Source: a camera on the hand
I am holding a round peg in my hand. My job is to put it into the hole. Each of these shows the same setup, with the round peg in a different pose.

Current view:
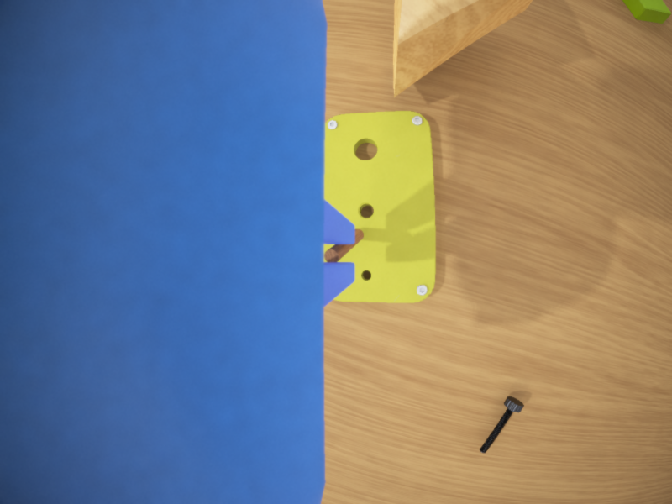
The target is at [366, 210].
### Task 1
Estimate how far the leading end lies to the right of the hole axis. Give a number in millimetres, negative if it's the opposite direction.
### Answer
-3
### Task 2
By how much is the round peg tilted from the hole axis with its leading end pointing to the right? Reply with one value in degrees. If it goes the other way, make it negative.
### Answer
10
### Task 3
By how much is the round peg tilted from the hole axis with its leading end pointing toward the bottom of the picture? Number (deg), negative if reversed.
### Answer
-18

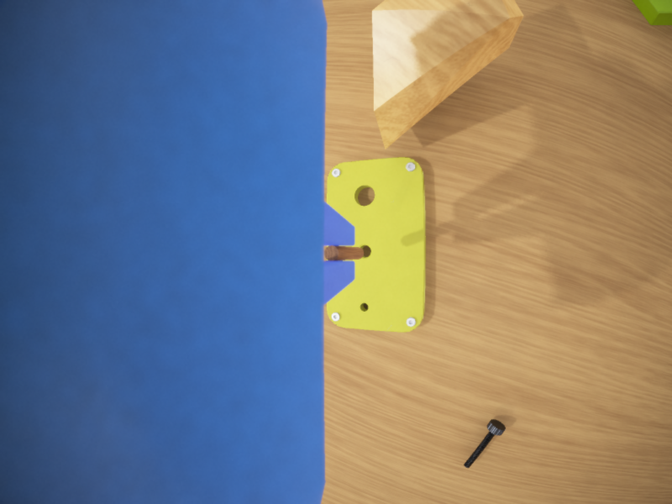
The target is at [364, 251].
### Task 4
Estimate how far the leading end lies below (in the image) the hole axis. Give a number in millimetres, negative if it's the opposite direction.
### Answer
1
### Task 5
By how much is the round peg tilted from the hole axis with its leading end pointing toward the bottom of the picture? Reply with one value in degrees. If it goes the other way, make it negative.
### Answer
0
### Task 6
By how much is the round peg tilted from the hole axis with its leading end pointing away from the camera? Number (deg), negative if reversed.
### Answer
0

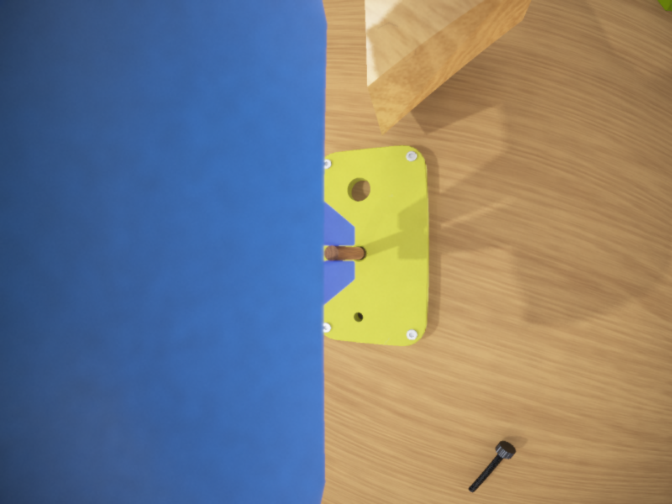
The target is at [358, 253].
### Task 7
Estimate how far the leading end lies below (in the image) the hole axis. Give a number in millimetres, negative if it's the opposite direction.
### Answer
0
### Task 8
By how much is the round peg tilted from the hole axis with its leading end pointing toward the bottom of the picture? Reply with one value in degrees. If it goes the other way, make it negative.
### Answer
0
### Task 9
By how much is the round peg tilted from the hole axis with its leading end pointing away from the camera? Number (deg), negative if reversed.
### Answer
0

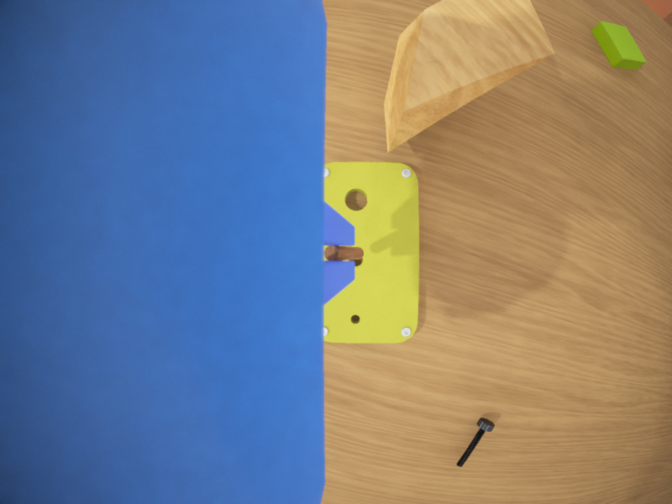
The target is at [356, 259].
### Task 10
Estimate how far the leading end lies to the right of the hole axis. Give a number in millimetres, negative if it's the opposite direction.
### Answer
1
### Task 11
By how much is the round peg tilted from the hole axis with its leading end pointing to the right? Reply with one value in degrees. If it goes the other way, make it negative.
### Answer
18
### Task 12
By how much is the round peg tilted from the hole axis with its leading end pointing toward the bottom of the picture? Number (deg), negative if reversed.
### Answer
-1

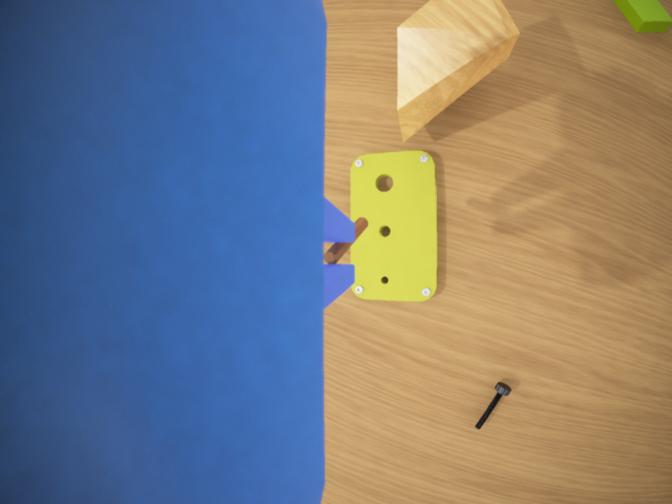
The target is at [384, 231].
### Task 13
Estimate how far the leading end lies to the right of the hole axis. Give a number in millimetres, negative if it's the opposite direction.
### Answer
2
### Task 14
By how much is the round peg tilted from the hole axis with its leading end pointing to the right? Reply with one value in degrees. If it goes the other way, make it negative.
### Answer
8
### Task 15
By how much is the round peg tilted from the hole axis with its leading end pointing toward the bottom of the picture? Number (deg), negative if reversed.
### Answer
-30

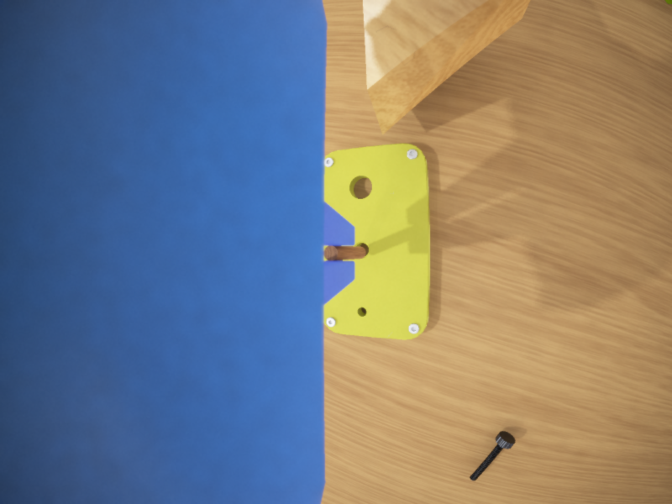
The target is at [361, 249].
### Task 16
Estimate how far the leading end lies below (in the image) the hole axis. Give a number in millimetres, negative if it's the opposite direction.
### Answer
1
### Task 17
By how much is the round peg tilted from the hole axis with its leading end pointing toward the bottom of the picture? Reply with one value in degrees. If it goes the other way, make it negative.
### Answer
2
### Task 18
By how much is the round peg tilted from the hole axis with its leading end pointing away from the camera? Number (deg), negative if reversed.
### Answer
-1

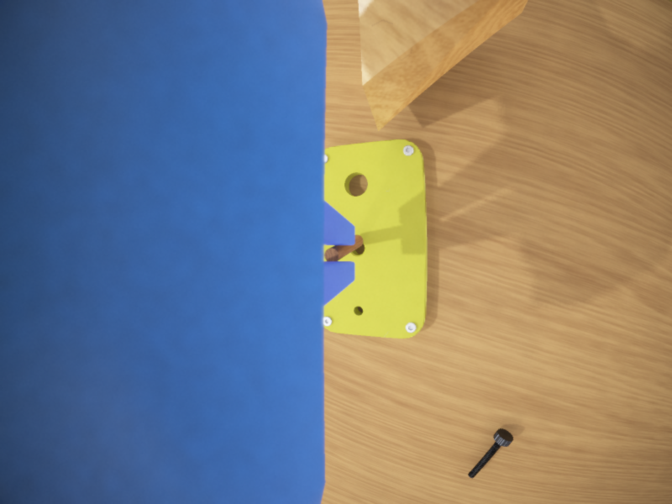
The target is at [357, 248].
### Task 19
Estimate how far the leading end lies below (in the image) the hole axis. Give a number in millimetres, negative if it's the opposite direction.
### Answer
-3
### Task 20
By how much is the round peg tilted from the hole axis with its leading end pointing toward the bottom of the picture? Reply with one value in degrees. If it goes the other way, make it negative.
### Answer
-8
